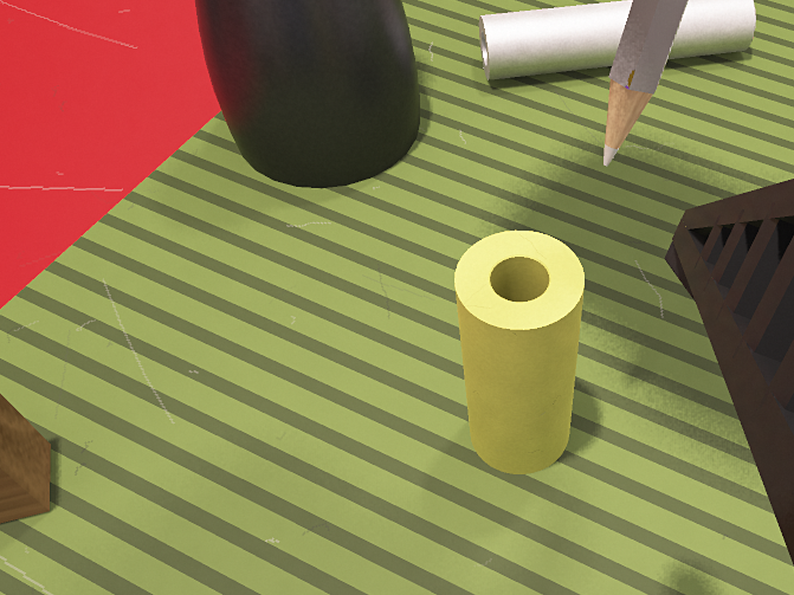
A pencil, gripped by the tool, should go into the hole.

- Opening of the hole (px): (519, 277)
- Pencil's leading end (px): (605, 164)
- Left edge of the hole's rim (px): (490, 276)
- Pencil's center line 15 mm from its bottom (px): (634, 80)
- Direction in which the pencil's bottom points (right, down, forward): [-0.26, 0.74, 0.62]
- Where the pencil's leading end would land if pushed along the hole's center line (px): (595, 250)

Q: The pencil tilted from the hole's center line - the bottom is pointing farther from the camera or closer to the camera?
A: Closer

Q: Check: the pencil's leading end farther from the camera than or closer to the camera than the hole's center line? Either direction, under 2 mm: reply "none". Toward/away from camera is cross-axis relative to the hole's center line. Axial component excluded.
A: Farther

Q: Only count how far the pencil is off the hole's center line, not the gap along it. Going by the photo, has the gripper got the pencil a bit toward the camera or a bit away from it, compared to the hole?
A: A bit away from the camera, 8.0 mm.
